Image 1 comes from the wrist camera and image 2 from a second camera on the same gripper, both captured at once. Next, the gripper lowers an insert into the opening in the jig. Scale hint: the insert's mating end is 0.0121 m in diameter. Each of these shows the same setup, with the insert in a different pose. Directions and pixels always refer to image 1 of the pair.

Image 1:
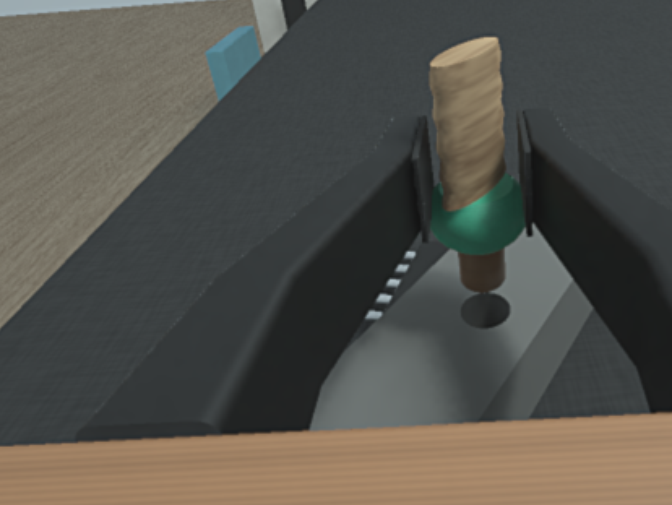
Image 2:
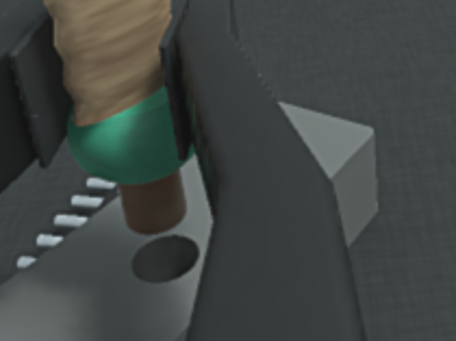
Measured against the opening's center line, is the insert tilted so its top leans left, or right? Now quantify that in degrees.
0°
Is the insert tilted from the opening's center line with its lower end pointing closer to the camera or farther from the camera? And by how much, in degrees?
0°

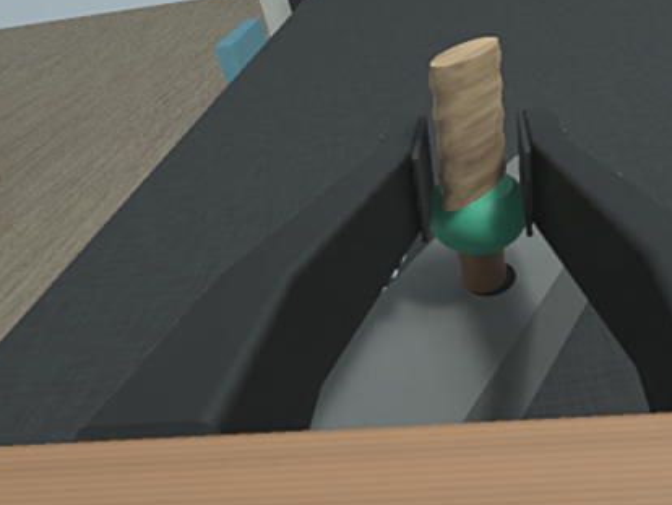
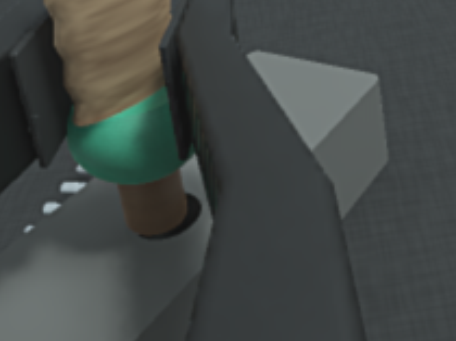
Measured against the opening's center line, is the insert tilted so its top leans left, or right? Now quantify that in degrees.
Right, 4°
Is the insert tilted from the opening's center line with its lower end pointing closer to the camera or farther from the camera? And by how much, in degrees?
Closer, 2°

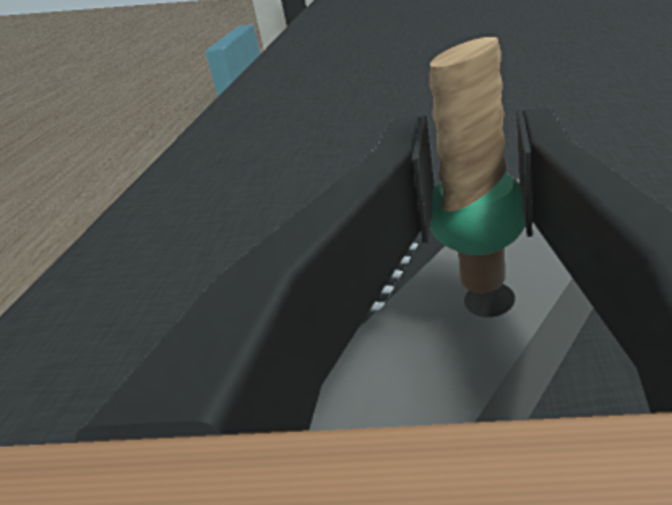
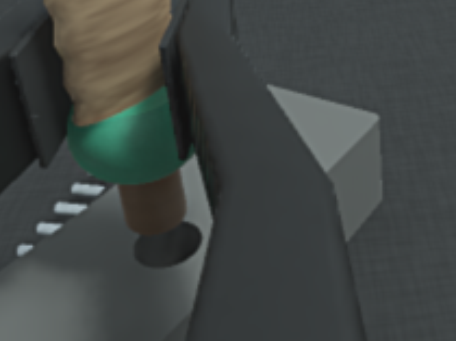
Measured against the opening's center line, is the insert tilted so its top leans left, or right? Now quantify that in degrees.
0°
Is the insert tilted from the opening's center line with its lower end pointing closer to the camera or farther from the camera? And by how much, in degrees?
0°
